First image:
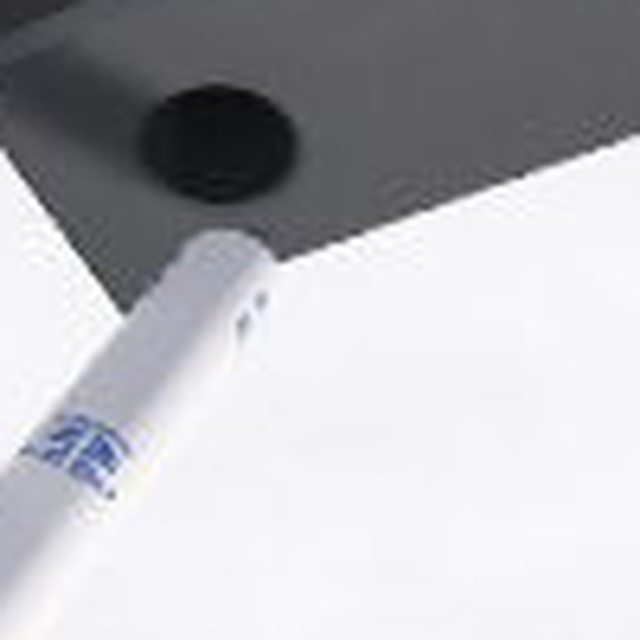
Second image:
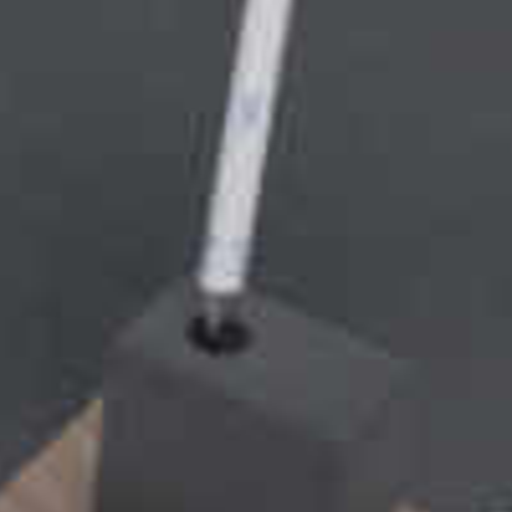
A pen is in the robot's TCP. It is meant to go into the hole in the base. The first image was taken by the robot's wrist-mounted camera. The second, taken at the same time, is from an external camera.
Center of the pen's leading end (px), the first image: (266, 228)
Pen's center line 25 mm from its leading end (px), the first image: (159, 369)
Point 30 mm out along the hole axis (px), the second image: (236, 202)
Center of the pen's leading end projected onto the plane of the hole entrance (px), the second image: (209, 350)
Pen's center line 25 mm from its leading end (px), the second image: (234, 203)
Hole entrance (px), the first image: (217, 152)
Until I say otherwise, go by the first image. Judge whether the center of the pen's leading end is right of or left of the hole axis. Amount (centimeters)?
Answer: 0.4 cm right
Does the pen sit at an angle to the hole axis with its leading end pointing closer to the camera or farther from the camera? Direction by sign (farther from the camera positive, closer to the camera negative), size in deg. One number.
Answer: +15
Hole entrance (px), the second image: (219, 333)
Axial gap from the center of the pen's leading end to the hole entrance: 0.4 cm
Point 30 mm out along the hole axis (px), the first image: (207, 422)
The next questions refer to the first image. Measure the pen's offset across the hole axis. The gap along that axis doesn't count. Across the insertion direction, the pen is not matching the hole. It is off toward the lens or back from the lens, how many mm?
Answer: Back from the lens, 4 mm.
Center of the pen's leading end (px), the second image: (211, 334)
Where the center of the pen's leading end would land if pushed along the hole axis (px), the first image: (267, 197)
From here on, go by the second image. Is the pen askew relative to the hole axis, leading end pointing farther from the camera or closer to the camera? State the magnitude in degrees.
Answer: 22° closer
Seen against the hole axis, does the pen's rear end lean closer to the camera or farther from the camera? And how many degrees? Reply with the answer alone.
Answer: 22° farther
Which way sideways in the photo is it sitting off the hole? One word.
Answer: left
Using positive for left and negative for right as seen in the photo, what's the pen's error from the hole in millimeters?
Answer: +1 mm
